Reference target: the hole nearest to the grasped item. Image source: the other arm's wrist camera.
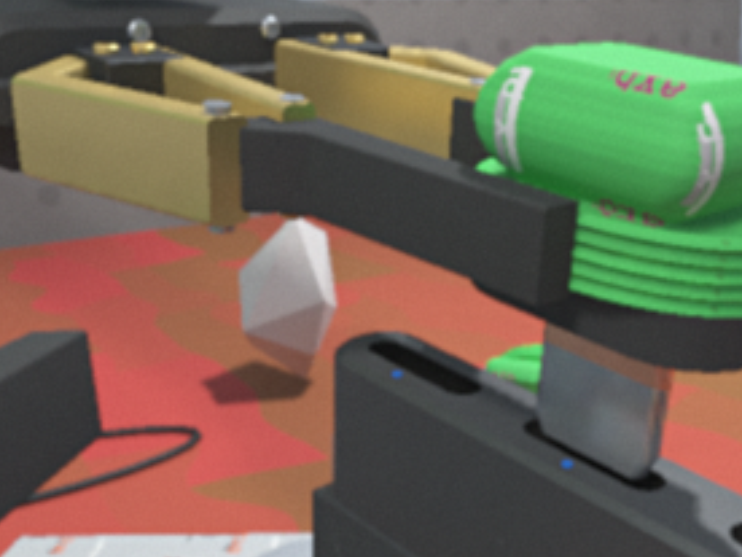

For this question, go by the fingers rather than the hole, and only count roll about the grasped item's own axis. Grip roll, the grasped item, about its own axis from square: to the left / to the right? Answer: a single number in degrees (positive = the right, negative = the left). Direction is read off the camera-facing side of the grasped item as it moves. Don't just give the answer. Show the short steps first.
Across its leading end, its midline runs from [546, 427] to [642, 476]
Square in the fingers, that would run from [546, 427] to [642, 476]
So it's rolled about 0°
Answer: 0
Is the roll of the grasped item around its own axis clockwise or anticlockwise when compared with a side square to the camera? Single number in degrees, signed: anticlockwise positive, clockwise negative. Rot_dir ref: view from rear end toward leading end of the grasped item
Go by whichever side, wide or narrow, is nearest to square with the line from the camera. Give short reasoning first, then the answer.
Across its leading end, its midline runs from [546, 427] to [642, 476]
Square to the camera, that would run from [531, 442] to [654, 460]
So it's rolled about 35° clockwise
Answer: -35
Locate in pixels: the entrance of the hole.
[592, 453]
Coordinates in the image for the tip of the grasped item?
[592, 451]
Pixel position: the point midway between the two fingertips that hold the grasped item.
[649, 229]
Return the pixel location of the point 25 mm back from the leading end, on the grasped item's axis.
[610, 324]
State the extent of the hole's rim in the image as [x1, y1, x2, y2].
[524, 419, 666, 491]
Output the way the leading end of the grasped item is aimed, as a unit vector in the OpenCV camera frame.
[-0.08, 0.90, 0.43]
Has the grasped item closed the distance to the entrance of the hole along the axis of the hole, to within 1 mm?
Yes
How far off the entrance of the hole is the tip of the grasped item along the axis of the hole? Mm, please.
0.4 mm
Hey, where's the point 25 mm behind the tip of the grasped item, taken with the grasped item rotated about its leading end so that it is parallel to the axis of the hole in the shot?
[610, 324]
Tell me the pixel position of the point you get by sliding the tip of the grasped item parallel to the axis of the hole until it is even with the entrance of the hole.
[592, 453]
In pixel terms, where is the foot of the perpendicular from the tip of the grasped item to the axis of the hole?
[592, 451]
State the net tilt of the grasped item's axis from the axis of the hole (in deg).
0 deg
